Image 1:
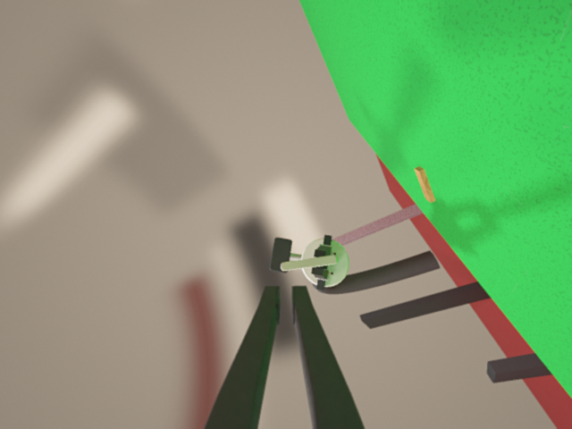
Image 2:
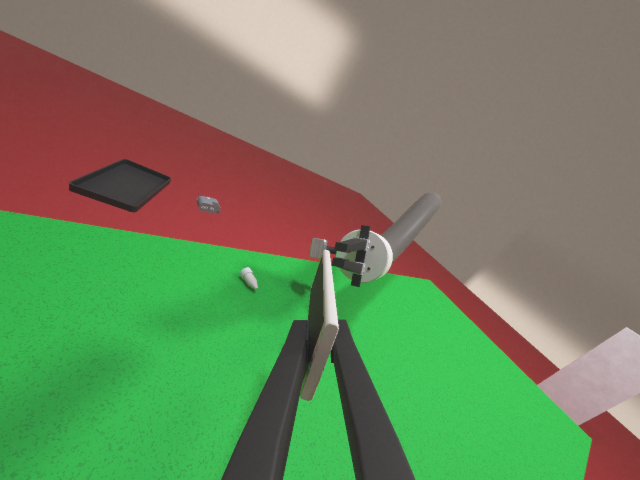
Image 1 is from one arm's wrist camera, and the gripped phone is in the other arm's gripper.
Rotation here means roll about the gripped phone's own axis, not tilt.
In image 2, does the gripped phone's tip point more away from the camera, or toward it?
away
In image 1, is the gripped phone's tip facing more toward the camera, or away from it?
toward
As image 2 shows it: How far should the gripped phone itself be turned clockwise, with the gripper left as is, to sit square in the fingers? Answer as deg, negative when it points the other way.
-18.5
